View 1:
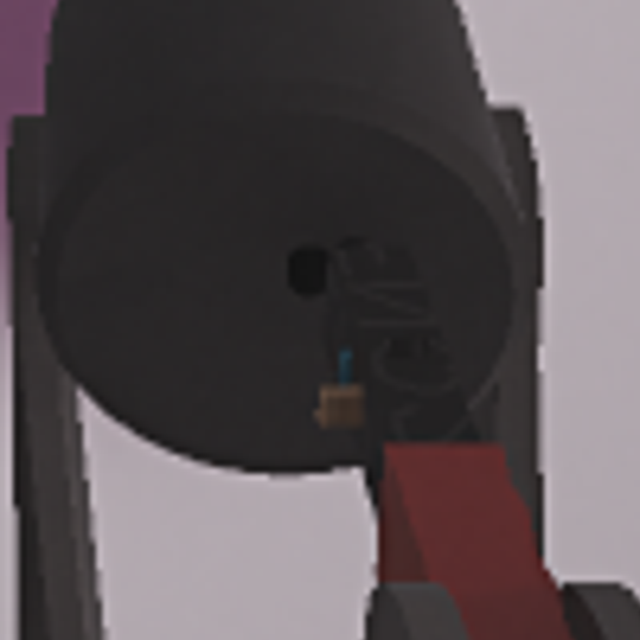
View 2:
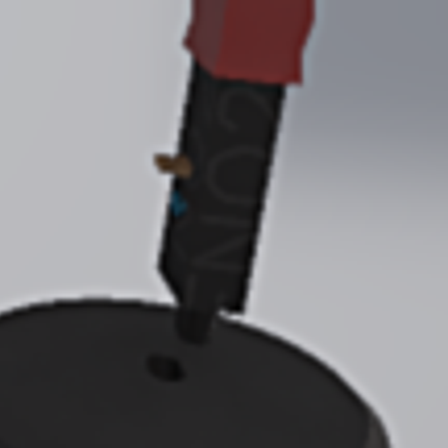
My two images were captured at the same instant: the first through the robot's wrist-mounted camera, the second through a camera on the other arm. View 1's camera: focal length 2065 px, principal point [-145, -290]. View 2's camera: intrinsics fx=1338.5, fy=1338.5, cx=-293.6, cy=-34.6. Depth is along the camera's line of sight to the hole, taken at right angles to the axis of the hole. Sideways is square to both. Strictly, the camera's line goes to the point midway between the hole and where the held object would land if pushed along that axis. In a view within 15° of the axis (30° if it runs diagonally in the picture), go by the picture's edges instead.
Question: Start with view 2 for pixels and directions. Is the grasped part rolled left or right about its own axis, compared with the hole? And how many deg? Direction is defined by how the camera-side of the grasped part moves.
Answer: Hard to tell from this view: somewhere between 27° left and 6° right. A closer look or another angle would help.

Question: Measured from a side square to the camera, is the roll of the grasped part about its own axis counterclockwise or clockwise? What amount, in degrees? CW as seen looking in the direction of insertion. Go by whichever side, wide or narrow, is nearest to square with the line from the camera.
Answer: Can't tell exactly from this view: somewhere between 12° clockwise and 27° counterclockwise. I'd look again from closer, or from another side.

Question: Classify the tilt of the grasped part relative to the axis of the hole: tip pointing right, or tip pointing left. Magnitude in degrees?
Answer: 6° left

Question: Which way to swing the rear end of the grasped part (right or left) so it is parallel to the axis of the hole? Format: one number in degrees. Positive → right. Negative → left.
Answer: -6

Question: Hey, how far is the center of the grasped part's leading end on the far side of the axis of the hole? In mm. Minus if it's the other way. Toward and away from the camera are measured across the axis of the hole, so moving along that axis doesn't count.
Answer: 3.8

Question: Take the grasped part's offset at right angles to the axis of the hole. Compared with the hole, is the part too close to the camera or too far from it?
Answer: Too far
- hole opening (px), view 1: [309, 271]
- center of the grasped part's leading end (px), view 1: [352, 258]
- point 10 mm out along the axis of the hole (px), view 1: [320, 350]
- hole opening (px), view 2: [164, 367]
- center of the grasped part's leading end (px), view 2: [191, 335]
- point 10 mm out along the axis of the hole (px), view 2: [170, 273]
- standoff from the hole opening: 2.1 mm
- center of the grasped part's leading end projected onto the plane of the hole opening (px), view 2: [189, 354]
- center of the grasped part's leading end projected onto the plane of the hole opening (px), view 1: [350, 242]

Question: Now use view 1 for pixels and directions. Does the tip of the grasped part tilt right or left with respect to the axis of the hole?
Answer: left

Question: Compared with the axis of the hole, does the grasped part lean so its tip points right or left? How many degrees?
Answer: 6° left
